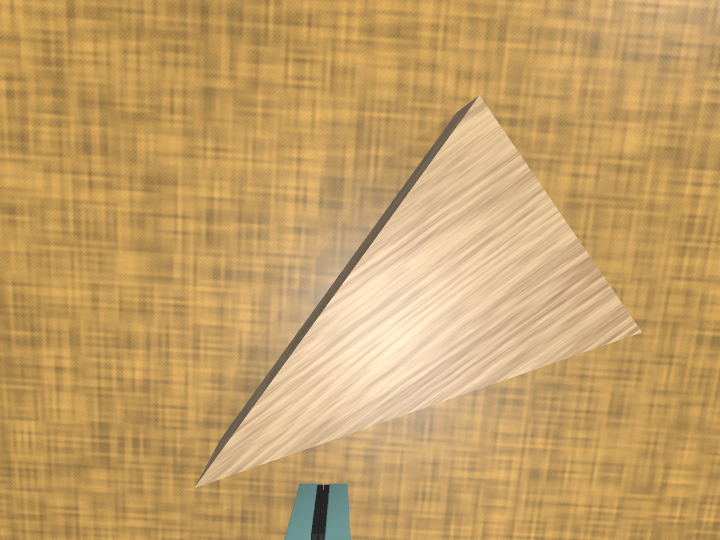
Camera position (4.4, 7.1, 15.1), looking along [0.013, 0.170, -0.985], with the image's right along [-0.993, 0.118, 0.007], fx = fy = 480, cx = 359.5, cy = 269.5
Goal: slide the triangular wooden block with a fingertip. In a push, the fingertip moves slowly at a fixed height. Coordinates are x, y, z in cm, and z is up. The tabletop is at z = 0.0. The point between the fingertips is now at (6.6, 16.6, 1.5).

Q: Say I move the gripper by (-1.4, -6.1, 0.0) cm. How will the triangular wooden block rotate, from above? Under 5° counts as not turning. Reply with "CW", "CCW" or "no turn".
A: CW

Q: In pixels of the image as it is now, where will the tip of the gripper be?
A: (343, 310)

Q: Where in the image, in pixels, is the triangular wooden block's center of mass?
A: (425, 302)

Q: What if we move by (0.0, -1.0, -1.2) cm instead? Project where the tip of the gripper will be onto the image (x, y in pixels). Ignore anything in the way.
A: (322, 453)

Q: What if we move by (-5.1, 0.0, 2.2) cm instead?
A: (506, 532)
